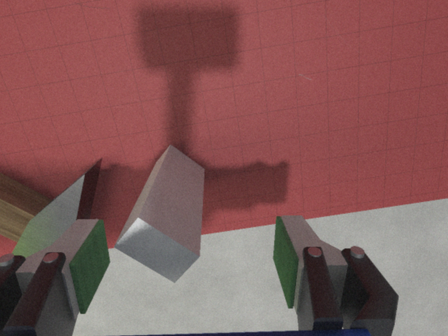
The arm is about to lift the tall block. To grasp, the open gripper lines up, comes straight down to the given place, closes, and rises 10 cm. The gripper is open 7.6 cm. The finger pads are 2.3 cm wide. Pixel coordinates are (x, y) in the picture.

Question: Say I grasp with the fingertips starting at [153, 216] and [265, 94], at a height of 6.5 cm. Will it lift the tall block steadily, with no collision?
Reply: No
